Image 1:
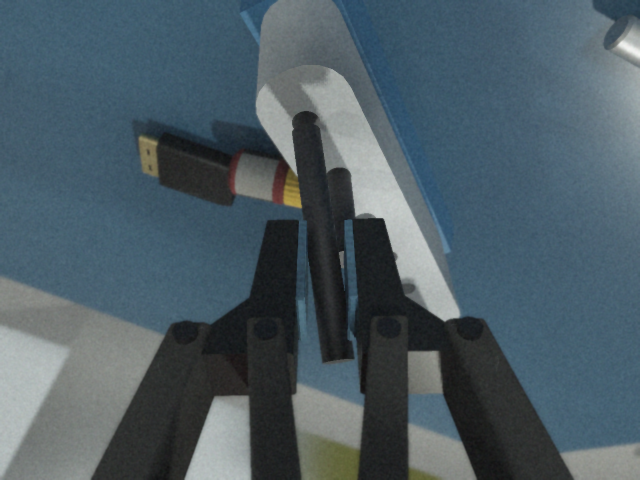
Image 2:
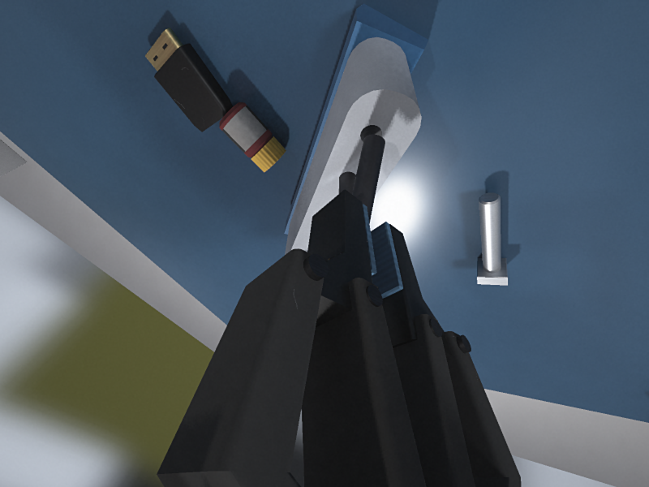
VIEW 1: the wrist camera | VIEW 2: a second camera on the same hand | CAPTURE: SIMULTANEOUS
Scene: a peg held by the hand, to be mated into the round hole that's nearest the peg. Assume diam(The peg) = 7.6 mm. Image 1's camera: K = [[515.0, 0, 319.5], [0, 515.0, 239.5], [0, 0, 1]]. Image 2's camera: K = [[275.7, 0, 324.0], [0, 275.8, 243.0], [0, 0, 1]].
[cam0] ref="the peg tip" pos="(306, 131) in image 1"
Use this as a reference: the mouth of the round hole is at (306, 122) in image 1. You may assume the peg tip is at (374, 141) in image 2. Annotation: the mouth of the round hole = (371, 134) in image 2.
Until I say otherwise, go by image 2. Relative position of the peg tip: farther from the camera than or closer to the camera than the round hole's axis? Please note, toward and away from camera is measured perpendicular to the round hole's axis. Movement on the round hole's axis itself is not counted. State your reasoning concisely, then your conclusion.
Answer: Image 2: tip at (374, 141), round hole at (371, 134)
Image 1: tip at (306, 131), round hole at (306, 122)
Let g be the gap along the axis, d the offset away from image 2's camera, and s the offset to the right in image 2
s ≈ 1.0 mm
In image 2 it looks 2.4 mm out along the axis: 0.56 g + 0.83 d - 0.01 s = 2.4
In image 1 it looks -0.1 mm across the axis (right is positive): 0.81 d + 0.58 s = -0.1
Solving: g = 5.5 mm, d = -0.8 mm
=> Closer

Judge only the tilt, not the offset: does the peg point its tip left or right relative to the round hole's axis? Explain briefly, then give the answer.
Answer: Tip at (374, 141)
20 mm back along its center line: (363, 192)
If it were straight, that would be at (377, 181)
The difference has a component of 15.0 px left
At about 3.15 px/mm, that's 15.0 / 3.15 = 4.8 mm
Its back end leans asin(4.8 / 20) = 14° that way, so its tip points right
=> Right

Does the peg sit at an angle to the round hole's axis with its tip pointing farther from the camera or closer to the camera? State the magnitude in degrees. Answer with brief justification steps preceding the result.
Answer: If it were straight, the peg would be seen about 36° from end-on
It's seen about 54° from end-on
Its back end leans 54 - 36 = 18° farther from the camera, so its tip points closer to the camera
=> 18 degrees closer

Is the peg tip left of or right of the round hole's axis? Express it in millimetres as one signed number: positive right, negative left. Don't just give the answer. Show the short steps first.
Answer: Tip at (374, 141), round hole at (371, 134)
Gap along the axis ≈ 5.5 mm
Pushed straight in, it lands at (373, 132)
Its miss has a component of 2.8 px right
Scale that way ≈ 2.8 px/mm
Offset = 2.8 / 2.8 = 1.0 mm
=> 1.0
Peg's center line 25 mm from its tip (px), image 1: (318, 217)
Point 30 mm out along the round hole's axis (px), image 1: (309, 200)
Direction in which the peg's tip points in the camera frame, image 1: [-0.13, -0.94, 0.33]
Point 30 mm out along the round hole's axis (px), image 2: (375, 193)
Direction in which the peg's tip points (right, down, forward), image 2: [0.22, -0.94, 0.25]
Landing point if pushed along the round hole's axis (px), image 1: (305, 119)

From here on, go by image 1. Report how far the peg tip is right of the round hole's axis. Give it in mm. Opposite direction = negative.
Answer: -0.1
